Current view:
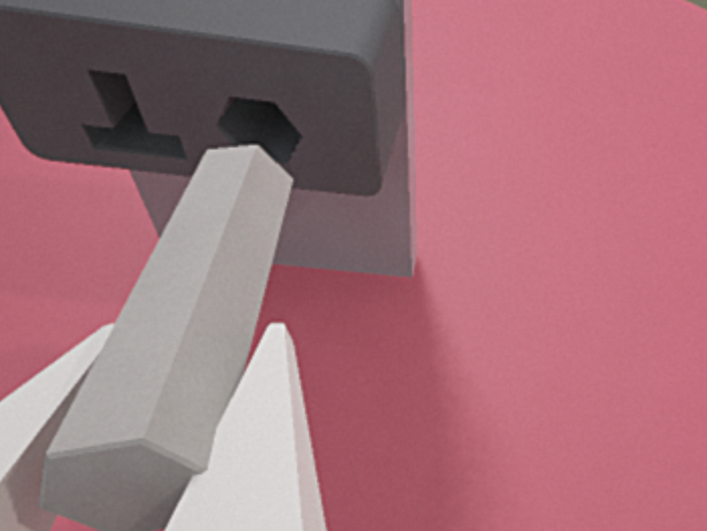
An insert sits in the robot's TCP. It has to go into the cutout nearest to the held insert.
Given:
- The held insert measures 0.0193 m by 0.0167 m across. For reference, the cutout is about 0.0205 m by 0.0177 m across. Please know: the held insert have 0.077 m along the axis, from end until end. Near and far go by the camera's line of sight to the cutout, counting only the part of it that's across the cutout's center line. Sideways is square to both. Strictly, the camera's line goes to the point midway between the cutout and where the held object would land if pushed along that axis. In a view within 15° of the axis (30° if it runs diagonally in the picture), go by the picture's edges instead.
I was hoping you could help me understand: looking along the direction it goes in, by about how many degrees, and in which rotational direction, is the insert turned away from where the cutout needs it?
8° counterclockwise
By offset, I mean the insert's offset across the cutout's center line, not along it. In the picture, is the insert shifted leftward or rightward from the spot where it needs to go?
It's shifted rightward.
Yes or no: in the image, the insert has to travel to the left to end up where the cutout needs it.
Yes
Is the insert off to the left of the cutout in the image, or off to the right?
It's off to the right.
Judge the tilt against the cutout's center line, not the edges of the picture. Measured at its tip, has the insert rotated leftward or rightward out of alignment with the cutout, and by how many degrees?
Leftward, 3°
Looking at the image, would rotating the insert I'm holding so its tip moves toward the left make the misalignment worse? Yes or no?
Yes
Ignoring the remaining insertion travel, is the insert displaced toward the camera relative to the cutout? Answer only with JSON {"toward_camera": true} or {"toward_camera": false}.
{"toward_camera": true}
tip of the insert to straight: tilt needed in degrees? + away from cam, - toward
-15°
